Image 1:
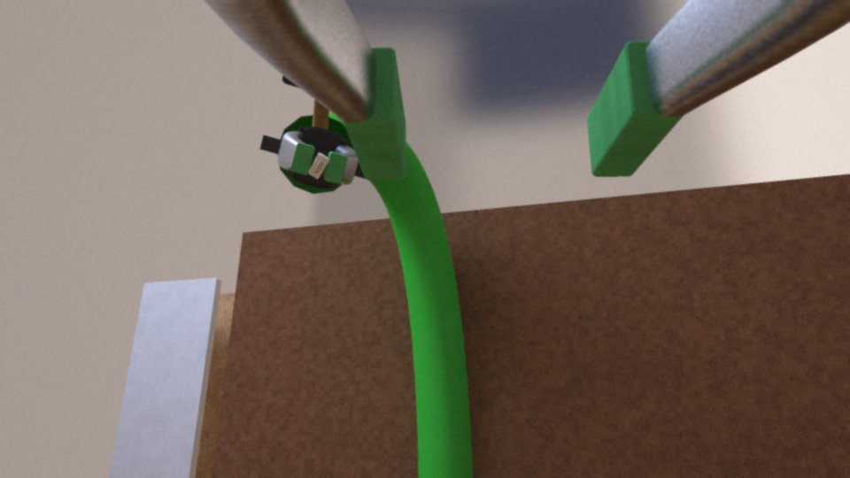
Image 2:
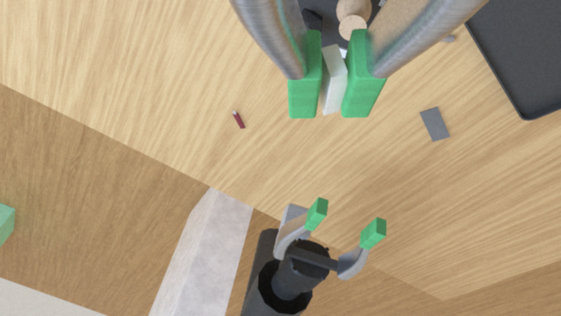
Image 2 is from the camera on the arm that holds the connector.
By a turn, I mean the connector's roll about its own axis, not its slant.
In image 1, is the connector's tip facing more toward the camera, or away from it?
toward
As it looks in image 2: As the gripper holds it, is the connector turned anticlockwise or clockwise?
anticlockwise
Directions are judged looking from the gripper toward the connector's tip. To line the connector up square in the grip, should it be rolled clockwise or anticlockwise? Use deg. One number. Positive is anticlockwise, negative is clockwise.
-16
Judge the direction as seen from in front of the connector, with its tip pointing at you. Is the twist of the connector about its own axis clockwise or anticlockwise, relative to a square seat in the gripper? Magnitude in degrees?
16° clockwise
